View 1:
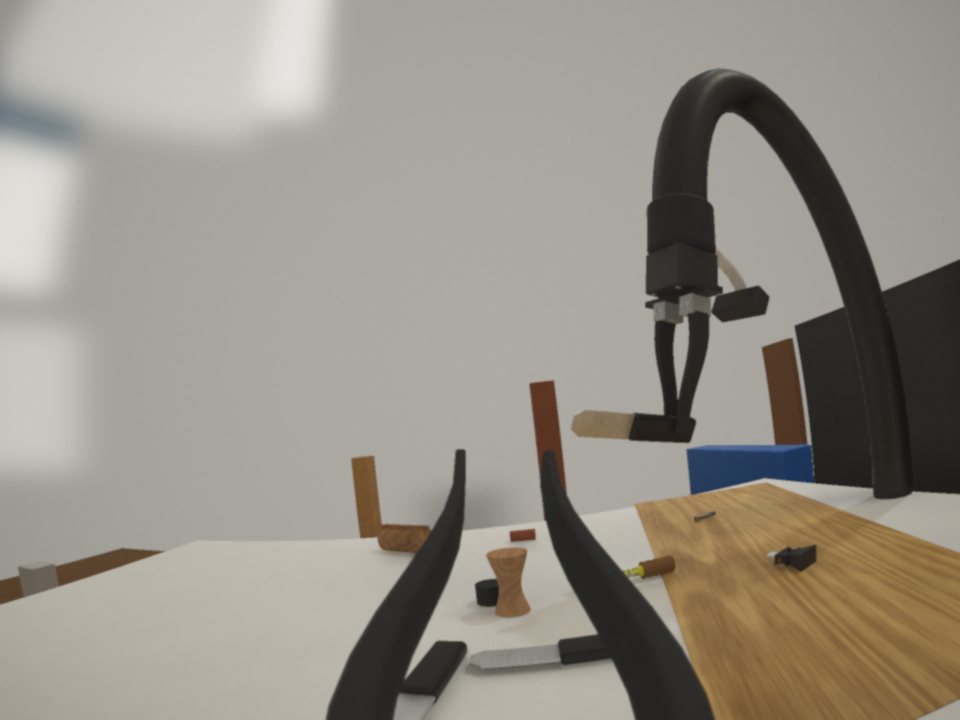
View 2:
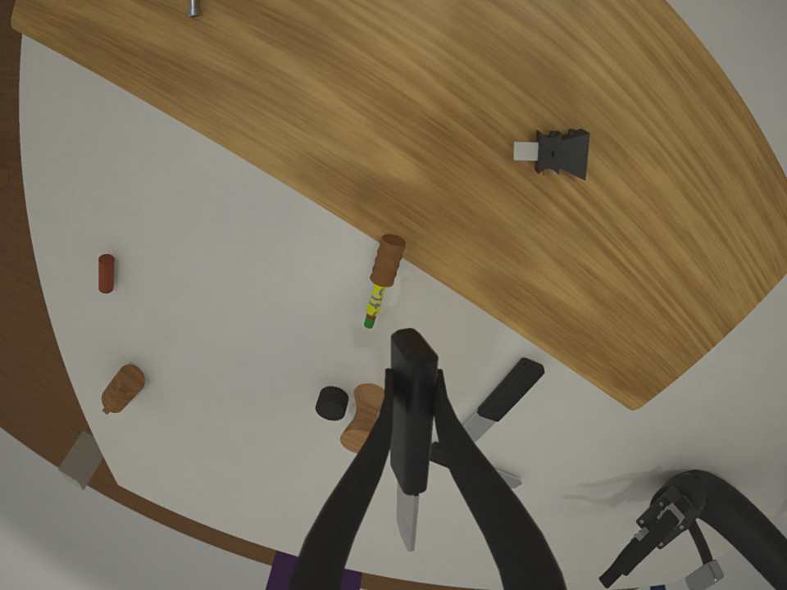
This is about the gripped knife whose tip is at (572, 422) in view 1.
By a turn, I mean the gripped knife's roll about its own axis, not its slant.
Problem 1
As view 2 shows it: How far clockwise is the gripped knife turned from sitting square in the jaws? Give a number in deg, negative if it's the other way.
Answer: -18

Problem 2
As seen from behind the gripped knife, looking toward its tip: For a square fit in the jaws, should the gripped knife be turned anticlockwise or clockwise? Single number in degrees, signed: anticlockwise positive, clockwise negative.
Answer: -18

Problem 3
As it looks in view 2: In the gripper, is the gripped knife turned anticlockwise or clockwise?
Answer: Anticlockwise

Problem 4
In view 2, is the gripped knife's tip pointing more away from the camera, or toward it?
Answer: Away

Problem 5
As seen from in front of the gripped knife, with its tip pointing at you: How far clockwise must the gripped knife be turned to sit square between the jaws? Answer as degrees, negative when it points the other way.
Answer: -18
